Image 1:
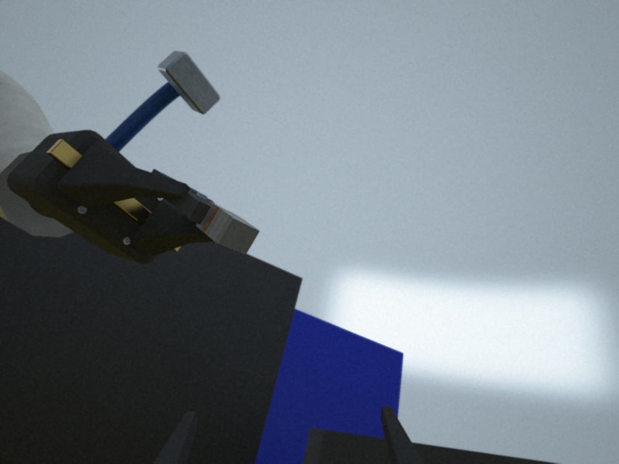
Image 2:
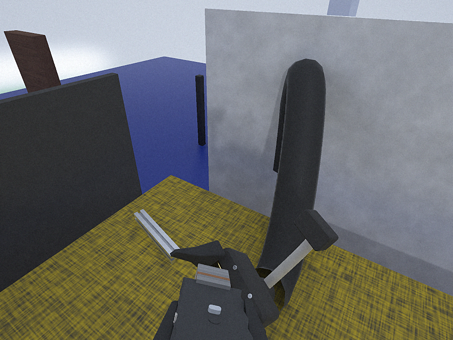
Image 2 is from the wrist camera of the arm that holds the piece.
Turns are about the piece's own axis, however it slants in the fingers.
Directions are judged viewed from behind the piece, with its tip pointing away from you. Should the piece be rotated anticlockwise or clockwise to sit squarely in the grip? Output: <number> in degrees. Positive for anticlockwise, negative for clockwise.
16
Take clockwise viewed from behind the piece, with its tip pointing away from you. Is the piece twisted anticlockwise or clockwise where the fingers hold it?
Clockwise
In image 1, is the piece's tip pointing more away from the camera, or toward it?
Toward
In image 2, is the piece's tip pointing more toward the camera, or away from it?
Away
